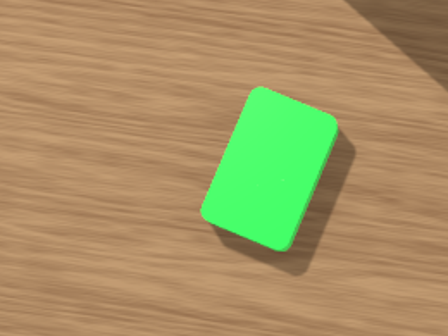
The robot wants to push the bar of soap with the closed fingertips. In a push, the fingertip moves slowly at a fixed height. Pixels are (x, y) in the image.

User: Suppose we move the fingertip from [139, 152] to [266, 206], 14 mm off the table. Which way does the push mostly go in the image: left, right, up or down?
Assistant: right

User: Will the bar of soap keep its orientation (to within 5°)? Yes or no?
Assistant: No
